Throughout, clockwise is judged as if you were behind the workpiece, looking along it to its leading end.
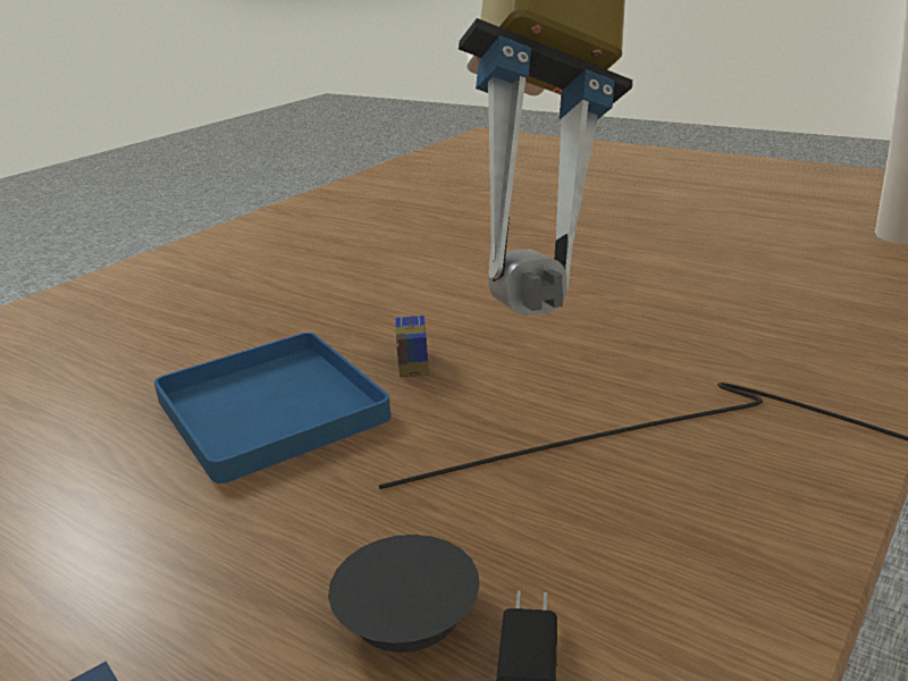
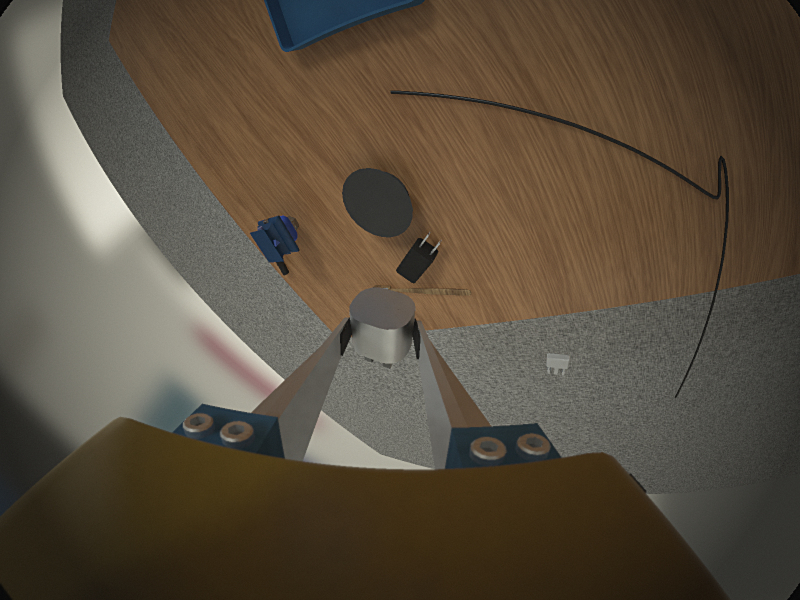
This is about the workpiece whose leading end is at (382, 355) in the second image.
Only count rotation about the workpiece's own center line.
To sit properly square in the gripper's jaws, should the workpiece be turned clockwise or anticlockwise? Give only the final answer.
Anticlockwise
